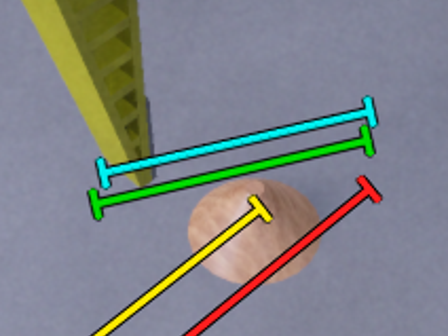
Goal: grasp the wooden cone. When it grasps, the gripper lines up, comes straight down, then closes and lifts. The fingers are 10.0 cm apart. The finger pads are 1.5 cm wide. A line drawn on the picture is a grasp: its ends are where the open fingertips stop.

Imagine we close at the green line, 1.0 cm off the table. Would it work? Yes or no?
No
